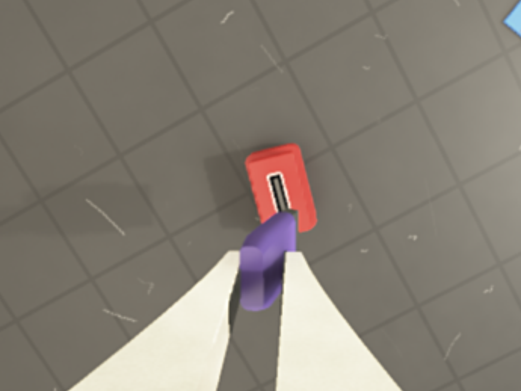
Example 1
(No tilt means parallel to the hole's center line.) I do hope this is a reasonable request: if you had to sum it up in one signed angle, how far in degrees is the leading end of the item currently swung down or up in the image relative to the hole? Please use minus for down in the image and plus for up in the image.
+3°

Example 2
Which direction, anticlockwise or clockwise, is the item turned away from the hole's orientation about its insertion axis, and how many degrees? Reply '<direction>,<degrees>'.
clockwise,14

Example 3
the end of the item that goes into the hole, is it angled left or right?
right

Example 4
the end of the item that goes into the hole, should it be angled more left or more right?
left

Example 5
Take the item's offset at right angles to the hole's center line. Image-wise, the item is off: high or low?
Low

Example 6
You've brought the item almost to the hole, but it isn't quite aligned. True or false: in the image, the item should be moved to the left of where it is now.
True
